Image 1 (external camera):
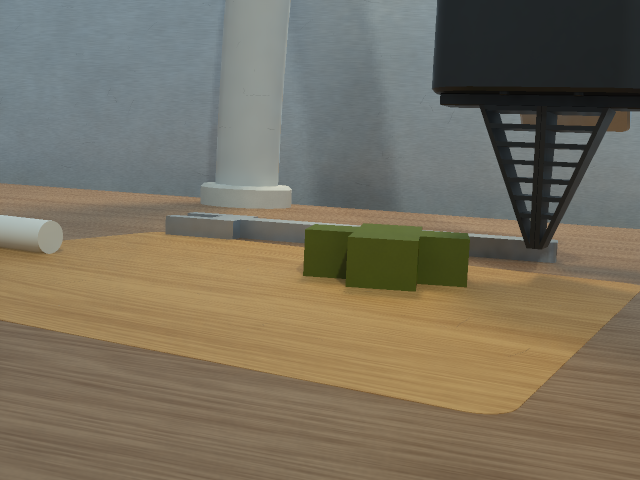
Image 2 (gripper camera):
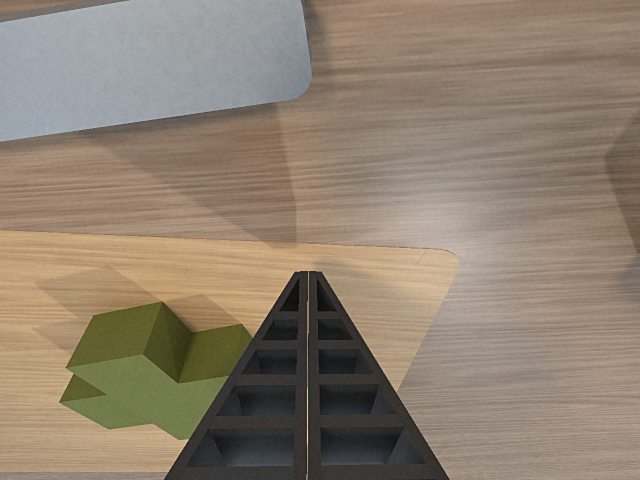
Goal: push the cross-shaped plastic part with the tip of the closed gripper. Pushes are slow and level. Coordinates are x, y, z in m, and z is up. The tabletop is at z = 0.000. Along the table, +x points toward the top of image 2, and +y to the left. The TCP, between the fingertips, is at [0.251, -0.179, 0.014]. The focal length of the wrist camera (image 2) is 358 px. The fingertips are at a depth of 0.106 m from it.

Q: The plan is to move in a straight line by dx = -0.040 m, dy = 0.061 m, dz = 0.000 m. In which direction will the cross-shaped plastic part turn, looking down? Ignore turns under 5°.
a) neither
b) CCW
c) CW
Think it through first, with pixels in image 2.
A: The push goes from [308, 290] to [144, 362].
In image 2, it goes mostly left.
The center of mass is at [171, 379]. Projected to the push's height, it's at [169, 386].
The push's line passes above the center of mass.
Pushing left, above the center of mass, turns it counterclockwise.
Answer: b

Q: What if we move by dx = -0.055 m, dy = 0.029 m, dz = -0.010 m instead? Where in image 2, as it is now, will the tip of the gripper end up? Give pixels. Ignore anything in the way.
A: [241, 356]

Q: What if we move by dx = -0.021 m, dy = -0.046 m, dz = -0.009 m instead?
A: [438, 305]

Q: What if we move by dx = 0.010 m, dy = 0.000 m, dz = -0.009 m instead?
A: [307, 245]

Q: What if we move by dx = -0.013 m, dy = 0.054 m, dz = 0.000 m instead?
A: [139, 318]
